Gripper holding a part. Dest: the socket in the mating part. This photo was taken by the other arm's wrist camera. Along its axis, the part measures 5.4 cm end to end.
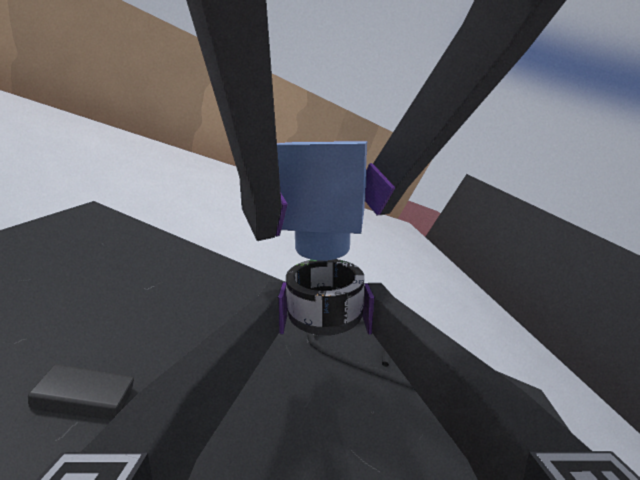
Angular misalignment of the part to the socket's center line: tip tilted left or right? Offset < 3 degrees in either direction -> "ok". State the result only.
ok
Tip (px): (322, 249)
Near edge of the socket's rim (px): (325, 290)
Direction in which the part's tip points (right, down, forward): [0.01, 0.93, 0.36]
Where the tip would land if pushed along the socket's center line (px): (322, 273)
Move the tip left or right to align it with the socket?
Right
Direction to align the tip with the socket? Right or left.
Right
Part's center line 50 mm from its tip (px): (321, 150)
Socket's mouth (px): (324, 274)
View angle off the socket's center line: 62 degrees
